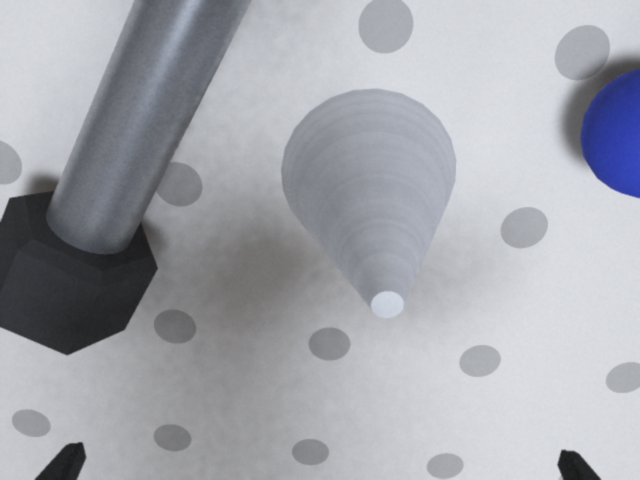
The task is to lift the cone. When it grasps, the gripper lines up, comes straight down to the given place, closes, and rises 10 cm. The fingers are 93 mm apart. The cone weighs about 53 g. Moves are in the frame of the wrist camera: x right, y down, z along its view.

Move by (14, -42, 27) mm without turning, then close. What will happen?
It's held firmly, and lifts cleanly.

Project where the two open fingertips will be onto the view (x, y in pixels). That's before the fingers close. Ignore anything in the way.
(186, 236) and (574, 241)

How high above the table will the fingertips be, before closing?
45 mm
